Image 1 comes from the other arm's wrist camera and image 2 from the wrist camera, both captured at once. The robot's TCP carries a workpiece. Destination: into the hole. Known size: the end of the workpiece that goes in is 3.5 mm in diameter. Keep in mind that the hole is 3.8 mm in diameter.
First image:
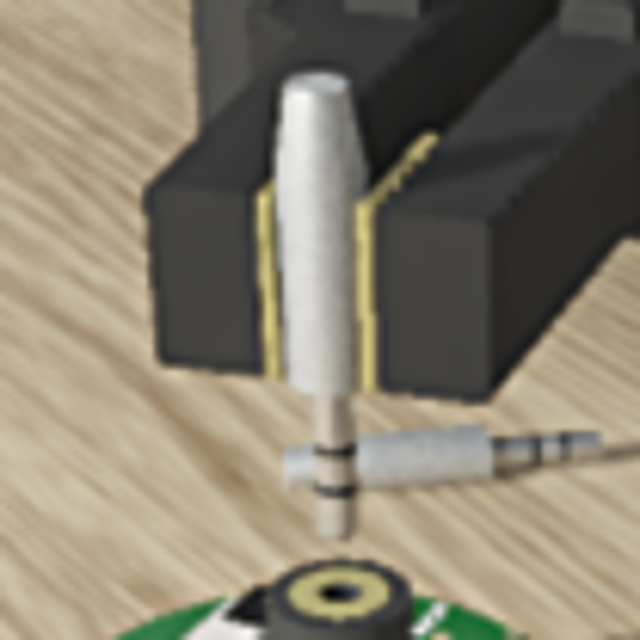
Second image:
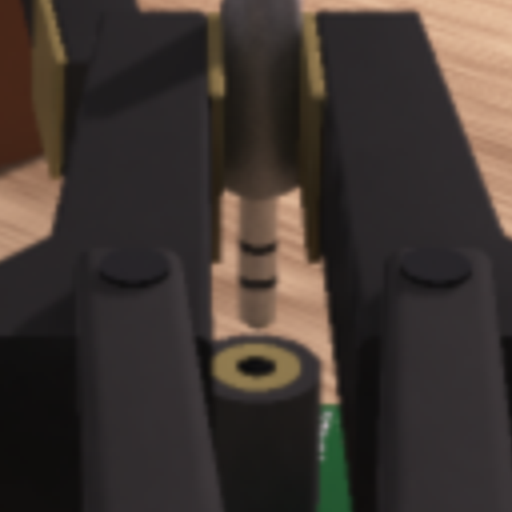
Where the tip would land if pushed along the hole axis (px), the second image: (256, 371)
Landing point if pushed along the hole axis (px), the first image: (342, 588)
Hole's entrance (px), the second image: (256, 367)
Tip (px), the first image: (339, 535)
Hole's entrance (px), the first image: (339, 593)
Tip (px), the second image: (257, 322)
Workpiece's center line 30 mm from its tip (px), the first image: (321, 184)
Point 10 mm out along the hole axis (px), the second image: (257, 270)
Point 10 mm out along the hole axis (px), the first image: (334, 484)
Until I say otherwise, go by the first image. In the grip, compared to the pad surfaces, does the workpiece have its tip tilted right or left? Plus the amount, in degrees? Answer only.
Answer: 0 degrees
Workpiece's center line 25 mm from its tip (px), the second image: (260, 66)
